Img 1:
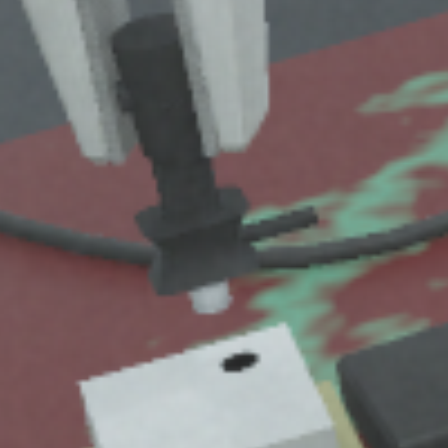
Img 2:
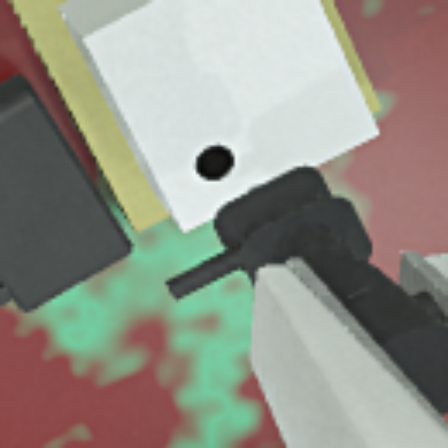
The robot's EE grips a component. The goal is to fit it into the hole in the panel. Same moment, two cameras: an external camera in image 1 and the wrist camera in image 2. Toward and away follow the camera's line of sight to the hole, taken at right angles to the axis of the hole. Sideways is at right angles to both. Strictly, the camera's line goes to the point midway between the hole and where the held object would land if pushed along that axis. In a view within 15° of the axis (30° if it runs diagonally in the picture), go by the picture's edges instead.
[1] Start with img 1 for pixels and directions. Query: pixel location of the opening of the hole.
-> (239, 362)
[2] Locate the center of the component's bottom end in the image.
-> (212, 305)
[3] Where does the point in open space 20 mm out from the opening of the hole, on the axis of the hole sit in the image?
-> (215, 246)
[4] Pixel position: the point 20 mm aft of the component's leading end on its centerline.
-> (187, 188)
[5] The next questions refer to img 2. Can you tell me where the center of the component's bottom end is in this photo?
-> (258, 199)
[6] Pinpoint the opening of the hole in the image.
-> (214, 163)
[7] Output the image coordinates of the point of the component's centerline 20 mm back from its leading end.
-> (319, 266)
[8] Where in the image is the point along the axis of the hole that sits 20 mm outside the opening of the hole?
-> (268, 223)
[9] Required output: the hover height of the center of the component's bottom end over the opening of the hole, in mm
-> 9.0
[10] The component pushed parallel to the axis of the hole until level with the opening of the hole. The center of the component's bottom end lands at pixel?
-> (235, 173)
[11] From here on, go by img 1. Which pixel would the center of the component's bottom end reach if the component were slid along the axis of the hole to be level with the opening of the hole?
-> (223, 357)
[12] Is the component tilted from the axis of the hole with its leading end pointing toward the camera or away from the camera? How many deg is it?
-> 0°
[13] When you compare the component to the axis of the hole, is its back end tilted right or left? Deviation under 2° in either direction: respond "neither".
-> neither
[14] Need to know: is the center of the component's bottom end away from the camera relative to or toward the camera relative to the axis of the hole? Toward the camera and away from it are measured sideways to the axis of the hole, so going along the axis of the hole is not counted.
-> Away
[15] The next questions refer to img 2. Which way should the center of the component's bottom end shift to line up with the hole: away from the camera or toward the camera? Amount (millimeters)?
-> 3.6 mm toward
